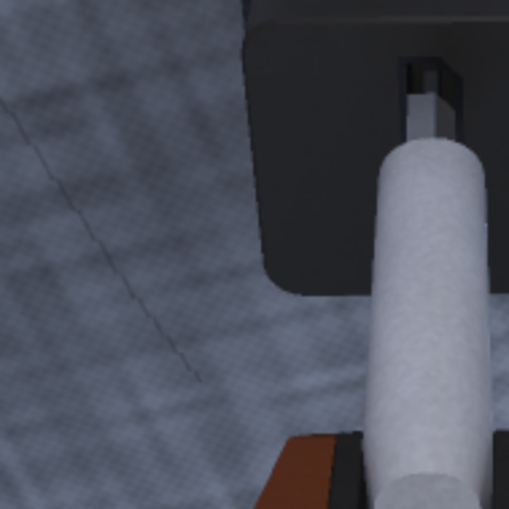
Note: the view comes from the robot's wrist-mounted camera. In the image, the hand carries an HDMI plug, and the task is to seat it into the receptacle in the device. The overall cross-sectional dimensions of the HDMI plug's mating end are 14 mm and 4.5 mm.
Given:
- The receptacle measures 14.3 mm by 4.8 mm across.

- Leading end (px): (434, 149)
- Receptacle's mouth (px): (431, 120)
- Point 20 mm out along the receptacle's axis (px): (424, 247)
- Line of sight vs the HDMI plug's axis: 35.9 degrees
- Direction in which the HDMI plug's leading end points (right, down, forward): [-0.04, -0.48, 0.88]
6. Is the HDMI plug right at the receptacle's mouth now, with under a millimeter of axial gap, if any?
No
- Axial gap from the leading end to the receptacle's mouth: 6 mm
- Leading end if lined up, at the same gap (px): (429, 157)
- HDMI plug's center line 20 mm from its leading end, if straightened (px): (426, 285)
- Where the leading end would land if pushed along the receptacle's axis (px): (436, 112)
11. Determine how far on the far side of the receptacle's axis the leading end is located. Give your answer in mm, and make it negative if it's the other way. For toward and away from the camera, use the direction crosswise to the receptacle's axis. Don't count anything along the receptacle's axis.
-1
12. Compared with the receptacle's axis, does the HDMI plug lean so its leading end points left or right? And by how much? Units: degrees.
1.4 degrees left
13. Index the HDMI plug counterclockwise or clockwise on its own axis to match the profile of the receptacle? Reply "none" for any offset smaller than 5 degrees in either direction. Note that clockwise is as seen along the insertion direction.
none
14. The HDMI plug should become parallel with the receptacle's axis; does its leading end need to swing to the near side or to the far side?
Near side
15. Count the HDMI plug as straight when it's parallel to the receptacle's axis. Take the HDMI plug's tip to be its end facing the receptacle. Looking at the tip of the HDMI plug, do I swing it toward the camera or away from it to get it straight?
Toward
